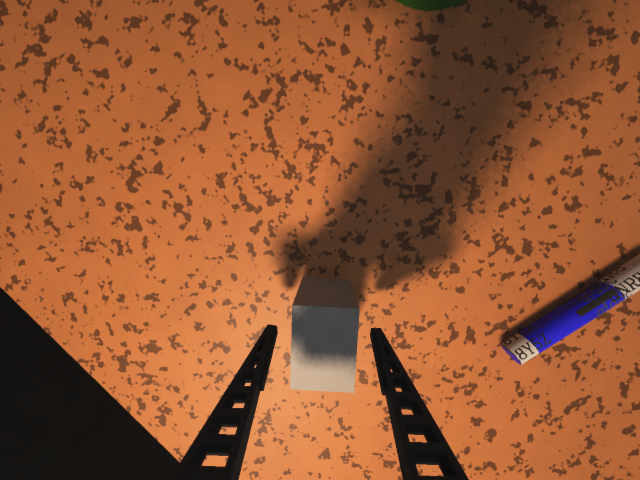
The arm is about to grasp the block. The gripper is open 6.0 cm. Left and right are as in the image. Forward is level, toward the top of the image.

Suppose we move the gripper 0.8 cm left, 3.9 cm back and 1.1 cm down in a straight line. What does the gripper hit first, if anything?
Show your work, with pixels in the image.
Path of the gripper's tip: [323, 329] to [312, 372]
Height above the table: 3.0 cm to 1.9 cm
Nothing is in the way.
Answer: Nothing
